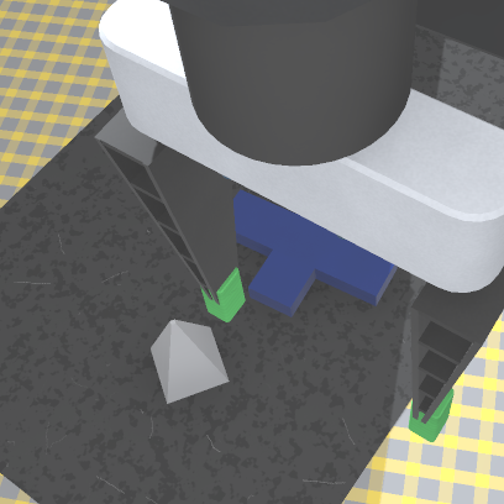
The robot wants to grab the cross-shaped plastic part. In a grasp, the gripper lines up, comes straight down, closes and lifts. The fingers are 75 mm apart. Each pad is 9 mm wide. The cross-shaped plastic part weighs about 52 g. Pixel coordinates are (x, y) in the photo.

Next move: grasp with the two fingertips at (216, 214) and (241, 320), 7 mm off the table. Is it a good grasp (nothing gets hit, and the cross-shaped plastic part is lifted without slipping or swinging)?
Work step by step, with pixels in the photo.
Way in: clear.
The fingers overlap it by 6 mm from their tips.
They meet a corner or a slope.
That's too steep for friction to hold.
Answer: No.
